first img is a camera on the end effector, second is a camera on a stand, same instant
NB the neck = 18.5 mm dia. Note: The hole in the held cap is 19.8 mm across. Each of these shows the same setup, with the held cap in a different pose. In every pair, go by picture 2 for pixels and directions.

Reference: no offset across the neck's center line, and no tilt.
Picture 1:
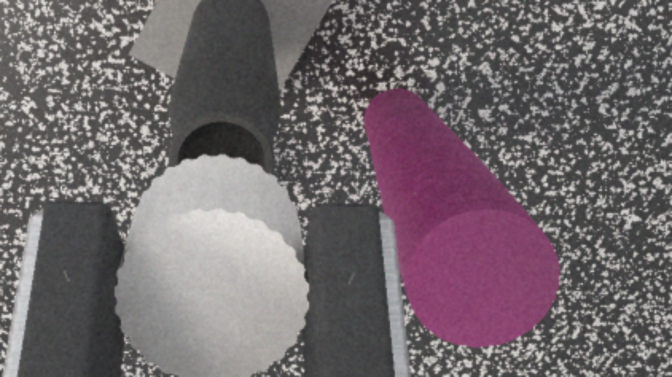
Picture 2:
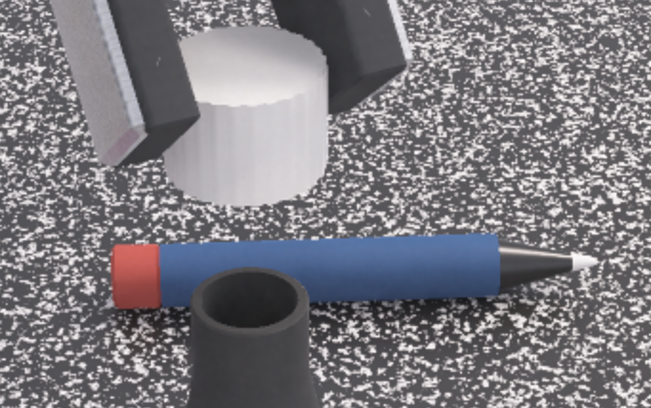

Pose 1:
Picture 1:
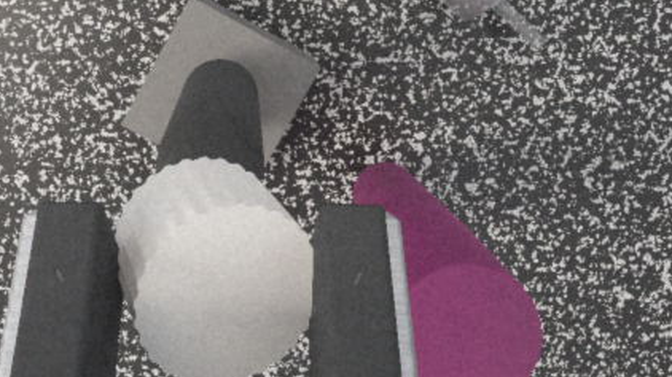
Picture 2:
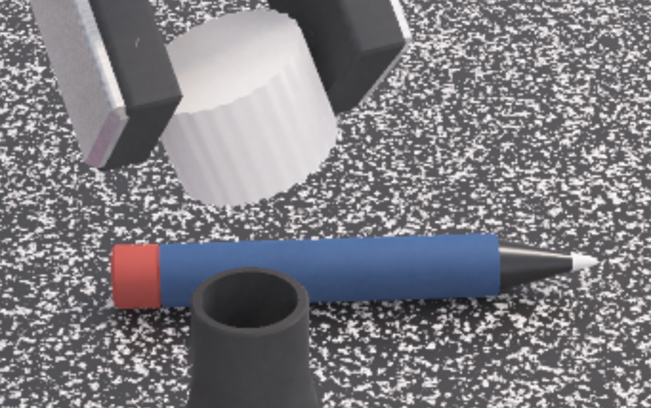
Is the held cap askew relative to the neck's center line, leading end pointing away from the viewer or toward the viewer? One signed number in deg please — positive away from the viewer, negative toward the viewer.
3
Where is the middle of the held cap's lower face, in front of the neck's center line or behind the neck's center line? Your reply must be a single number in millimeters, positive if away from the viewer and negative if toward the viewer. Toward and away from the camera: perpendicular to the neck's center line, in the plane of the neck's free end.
-5.4
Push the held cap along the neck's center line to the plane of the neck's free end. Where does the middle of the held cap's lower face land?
[262, 319]
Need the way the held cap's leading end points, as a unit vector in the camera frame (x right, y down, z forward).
[0.34, 0.70, 0.63]
